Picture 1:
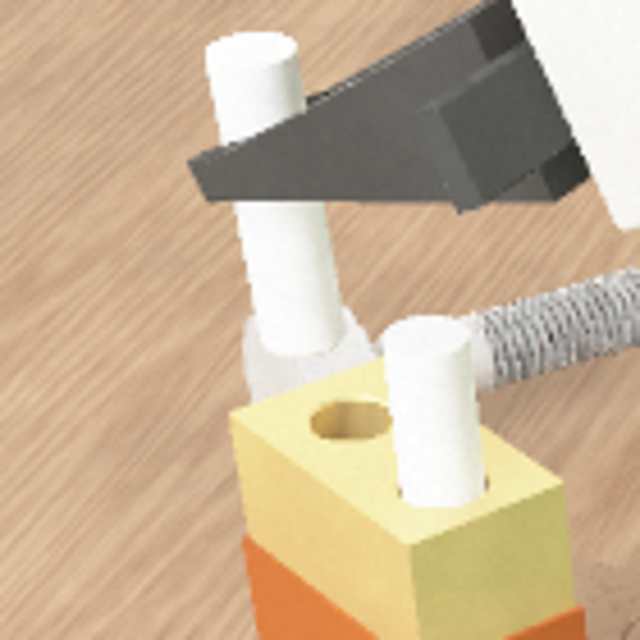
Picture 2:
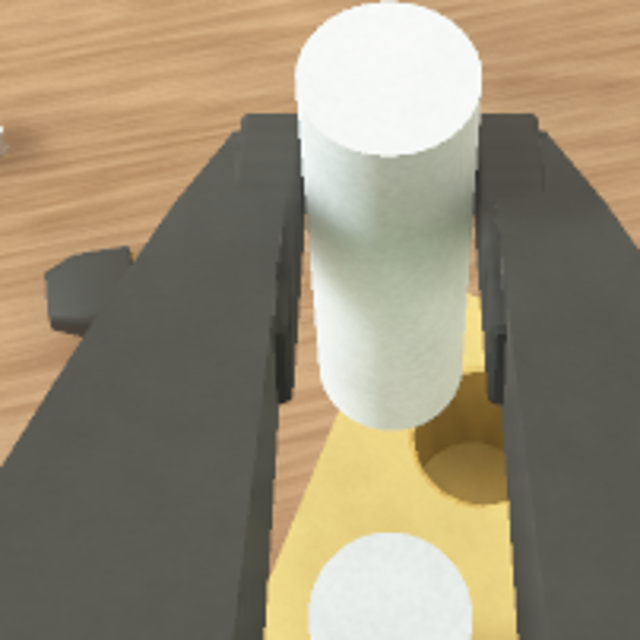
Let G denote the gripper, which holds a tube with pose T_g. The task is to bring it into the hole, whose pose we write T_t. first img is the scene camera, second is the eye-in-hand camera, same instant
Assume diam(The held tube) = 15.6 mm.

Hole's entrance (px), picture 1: (352, 418)
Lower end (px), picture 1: (304, 339)
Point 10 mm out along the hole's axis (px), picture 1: (345, 372)
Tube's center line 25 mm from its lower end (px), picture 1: (281, 214)
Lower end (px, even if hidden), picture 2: (390, 366)
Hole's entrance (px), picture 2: (482, 435)
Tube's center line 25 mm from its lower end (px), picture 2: (390, 255)
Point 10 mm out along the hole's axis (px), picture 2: (486, 404)
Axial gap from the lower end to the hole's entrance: 22.3 mm
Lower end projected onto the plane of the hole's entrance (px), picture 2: (391, 438)
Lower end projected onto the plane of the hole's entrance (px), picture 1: (320, 444)
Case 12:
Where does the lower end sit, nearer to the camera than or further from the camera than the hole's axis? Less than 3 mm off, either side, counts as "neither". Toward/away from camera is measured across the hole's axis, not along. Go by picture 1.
Nearer
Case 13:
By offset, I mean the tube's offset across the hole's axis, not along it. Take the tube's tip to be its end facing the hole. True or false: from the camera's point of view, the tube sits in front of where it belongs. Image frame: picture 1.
True
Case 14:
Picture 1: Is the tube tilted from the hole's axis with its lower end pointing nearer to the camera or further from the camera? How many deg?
2 deg nearer
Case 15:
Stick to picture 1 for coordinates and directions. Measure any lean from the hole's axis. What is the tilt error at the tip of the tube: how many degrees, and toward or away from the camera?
2° toward the camera
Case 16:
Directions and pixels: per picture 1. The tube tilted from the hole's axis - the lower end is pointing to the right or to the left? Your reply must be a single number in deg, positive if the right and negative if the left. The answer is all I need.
+2
